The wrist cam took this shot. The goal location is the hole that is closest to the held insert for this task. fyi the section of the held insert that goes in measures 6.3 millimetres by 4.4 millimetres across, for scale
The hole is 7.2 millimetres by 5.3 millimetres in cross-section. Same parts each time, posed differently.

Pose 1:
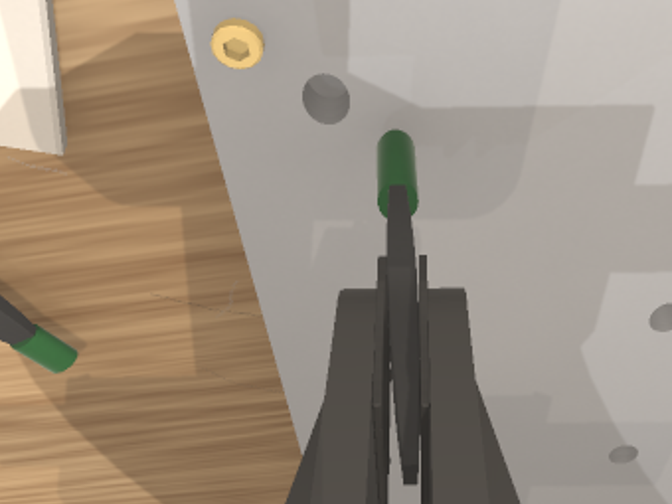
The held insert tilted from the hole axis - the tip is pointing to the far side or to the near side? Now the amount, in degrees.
0 degrees
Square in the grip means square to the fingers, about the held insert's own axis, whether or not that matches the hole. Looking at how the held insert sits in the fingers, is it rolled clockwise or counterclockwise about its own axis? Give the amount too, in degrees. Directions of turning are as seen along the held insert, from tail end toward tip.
0 degrees
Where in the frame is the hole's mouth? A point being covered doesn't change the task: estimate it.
(326, 99)

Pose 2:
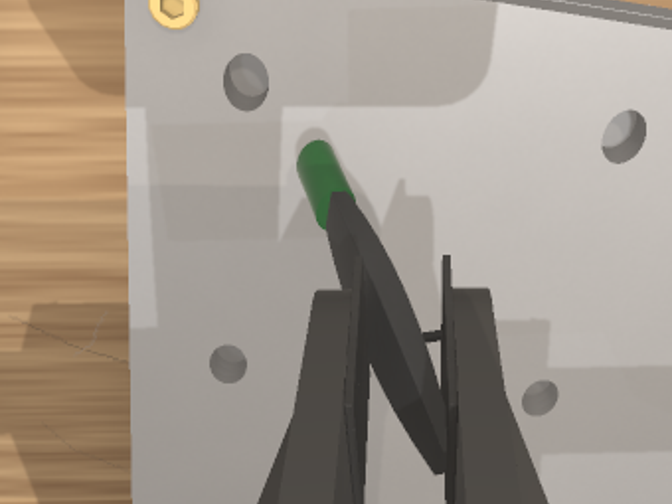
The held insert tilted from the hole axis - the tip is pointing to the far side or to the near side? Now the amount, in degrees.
9 degrees to the near side
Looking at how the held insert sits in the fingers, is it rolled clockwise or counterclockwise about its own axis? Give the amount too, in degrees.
12 degrees clockwise
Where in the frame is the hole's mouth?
(246, 82)

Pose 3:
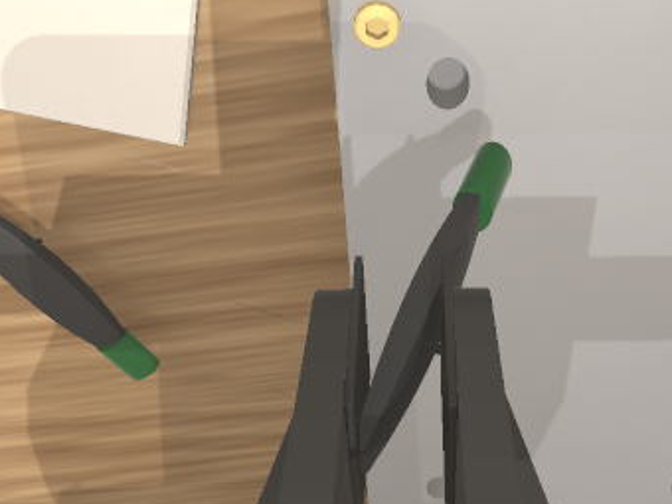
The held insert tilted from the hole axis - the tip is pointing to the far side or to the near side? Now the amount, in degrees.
3 degrees to the near side
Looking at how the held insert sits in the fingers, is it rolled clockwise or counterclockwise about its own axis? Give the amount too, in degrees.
1 degree counterclockwise
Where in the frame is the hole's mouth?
(447, 84)
